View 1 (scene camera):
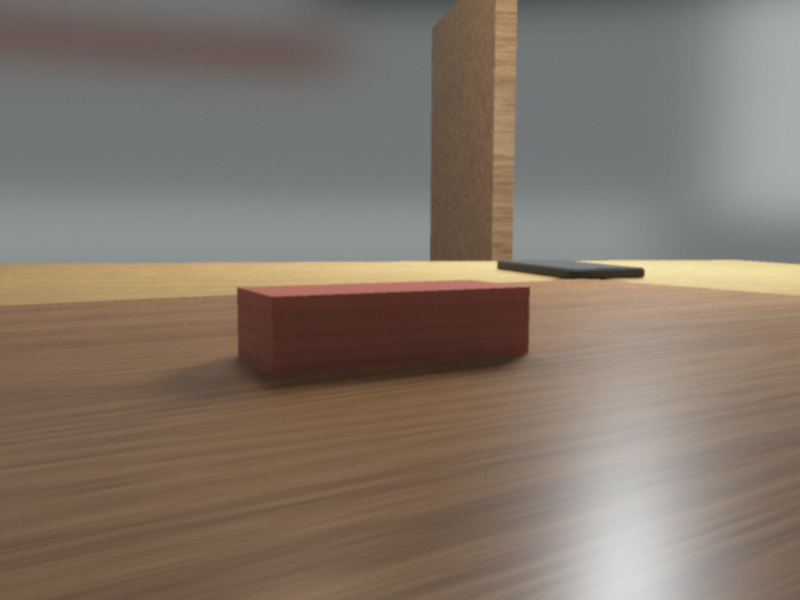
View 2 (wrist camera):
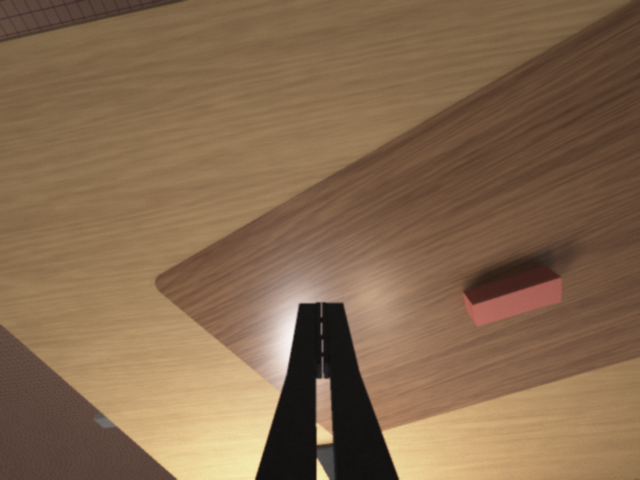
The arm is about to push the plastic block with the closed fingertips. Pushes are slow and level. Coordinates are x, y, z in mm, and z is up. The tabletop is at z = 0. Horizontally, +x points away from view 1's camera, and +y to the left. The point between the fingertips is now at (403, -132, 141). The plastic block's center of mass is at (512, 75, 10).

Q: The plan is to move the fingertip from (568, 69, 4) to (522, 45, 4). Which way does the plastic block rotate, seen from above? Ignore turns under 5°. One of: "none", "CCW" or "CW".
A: CW
